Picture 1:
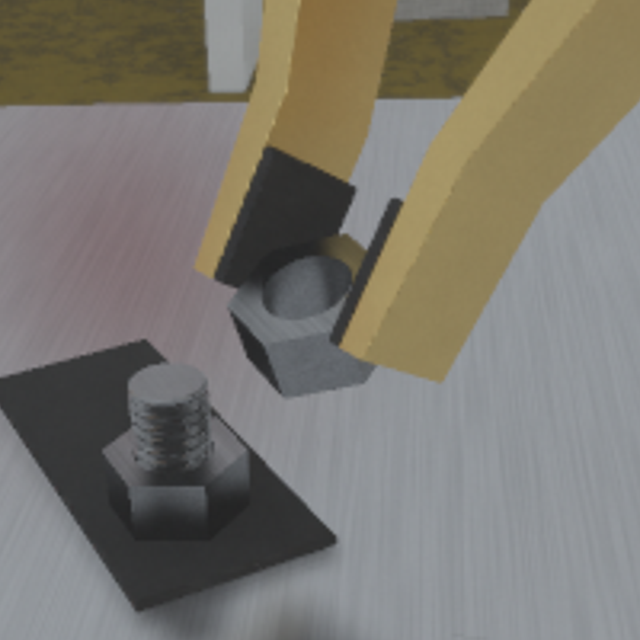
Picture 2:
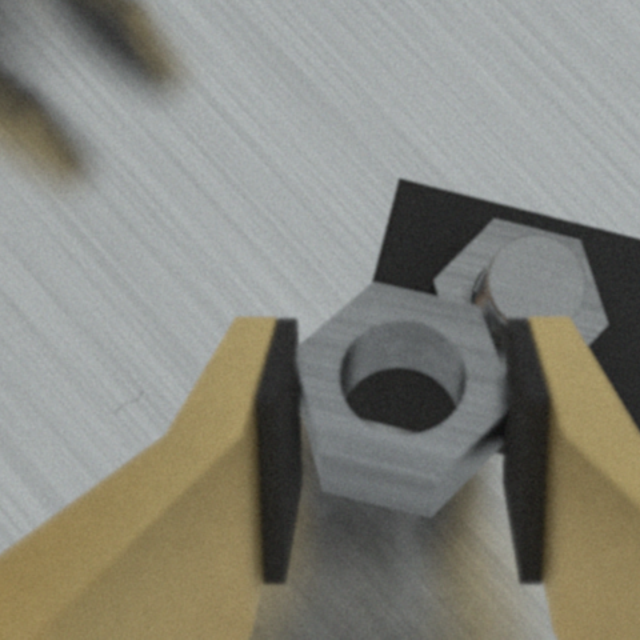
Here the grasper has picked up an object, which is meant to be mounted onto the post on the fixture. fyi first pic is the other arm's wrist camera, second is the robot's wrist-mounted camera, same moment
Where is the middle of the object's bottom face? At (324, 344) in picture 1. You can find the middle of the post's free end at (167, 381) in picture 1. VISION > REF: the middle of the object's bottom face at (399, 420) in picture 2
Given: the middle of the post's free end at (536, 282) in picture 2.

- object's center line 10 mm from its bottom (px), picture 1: (306, 288)
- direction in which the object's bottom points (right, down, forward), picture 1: [0.30, 0.57, 0.76]
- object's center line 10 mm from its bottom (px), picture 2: (402, 377)
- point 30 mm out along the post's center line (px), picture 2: (594, 210)
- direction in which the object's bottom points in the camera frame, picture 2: [-0.03, 0.54, 0.84]
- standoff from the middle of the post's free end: 5.5 mm
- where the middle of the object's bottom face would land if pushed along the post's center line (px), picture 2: (397, 424)
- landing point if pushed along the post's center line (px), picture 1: (324, 380)
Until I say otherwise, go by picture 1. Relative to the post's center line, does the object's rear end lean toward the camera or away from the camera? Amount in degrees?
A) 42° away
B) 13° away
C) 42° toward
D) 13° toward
D
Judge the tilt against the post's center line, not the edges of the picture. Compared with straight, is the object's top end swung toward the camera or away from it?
The top end is swung toward the camera.
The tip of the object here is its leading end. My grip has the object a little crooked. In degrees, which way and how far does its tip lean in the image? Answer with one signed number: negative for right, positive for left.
-14°
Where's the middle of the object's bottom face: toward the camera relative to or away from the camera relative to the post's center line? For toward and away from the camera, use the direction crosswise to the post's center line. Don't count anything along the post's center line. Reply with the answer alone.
toward
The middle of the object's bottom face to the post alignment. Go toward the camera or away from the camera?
away
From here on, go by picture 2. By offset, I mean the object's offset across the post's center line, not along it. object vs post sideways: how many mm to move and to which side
15.9 mm, right
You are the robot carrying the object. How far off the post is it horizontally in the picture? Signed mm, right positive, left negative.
-15.9 mm
